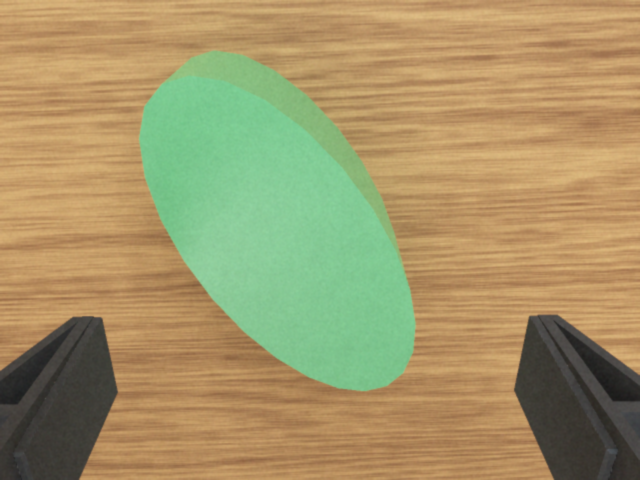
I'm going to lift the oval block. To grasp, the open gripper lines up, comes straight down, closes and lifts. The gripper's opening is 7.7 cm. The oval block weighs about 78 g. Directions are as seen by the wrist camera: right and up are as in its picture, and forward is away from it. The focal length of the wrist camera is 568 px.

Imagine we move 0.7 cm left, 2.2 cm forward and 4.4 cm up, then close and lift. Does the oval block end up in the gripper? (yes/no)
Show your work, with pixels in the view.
Open fingertips: [115, 141] and [454, 141]
Their height above the table: 1.5 cm
Way in: clear.
The fingers overlap it by 1.5 cm from their tips.
Width at the pads: 4.3 cm
Once gripped, the pads press on it about 15° from head-on.
Weight: about 78 g
Center of mass: [292, 226], 2.3 cm horizontally from the middle of where it's gripped
The pads can hold that.
Answer: yes
